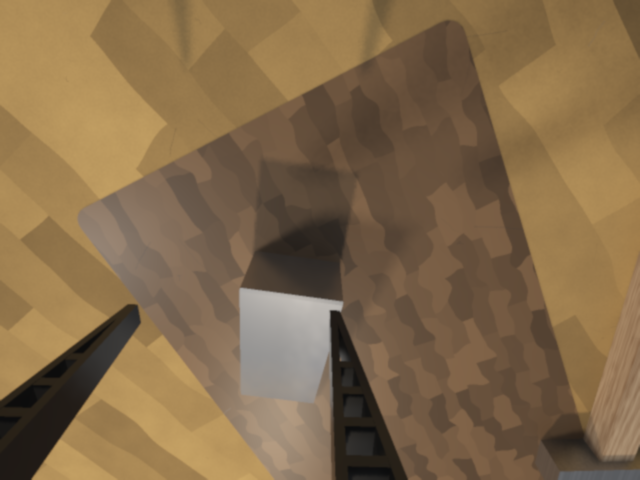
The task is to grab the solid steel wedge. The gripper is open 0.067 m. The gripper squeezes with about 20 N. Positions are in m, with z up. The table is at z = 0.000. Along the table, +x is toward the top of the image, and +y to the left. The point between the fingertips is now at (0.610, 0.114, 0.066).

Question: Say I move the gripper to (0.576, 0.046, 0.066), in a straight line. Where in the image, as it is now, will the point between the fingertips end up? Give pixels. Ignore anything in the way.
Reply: (417, 391)

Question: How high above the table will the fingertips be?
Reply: 0.066 m

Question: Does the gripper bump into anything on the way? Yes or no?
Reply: No

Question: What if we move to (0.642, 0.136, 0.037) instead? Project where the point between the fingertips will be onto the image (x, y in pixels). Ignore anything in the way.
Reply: (185, 205)

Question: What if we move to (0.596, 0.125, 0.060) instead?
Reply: (212, 339)

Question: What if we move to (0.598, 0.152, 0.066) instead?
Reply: (133, 344)

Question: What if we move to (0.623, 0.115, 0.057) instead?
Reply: (232, 274)
